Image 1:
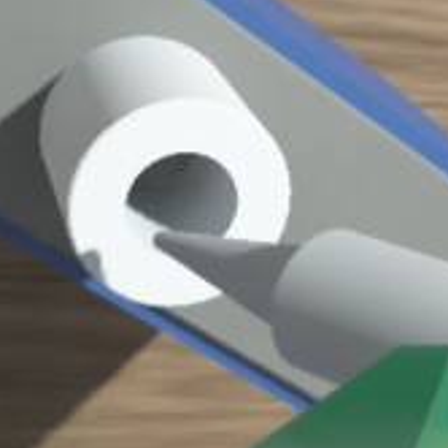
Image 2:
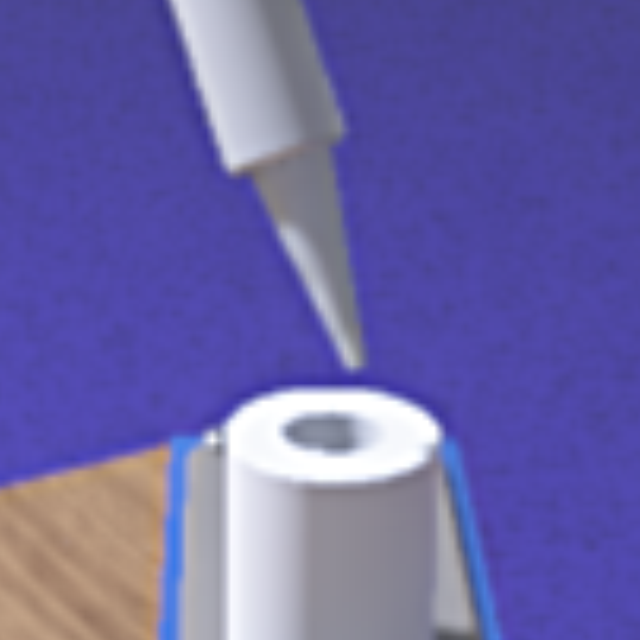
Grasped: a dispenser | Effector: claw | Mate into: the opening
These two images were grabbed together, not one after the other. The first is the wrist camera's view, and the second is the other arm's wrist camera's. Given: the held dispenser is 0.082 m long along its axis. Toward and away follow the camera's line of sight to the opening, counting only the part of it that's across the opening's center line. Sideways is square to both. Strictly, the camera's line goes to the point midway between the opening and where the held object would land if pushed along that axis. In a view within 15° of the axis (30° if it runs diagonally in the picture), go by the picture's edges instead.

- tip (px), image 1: (159, 239)
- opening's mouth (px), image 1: (182, 205)
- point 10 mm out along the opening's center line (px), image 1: (198, 234)
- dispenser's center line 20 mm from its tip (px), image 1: (281, 283)
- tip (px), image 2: (358, 366)
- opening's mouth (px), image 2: (333, 432)
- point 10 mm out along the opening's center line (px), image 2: (334, 355)
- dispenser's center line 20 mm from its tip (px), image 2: (304, 205)
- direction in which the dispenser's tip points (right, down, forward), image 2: [0.31, 0.95, -0.06]
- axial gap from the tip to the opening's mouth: 9.9 mm
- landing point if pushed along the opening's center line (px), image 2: (356, 443)
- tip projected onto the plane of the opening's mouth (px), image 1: (145, 209)

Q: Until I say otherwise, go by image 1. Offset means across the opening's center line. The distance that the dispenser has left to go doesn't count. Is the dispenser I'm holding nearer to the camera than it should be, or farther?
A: It's nearer than it should be.

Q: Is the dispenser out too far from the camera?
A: No
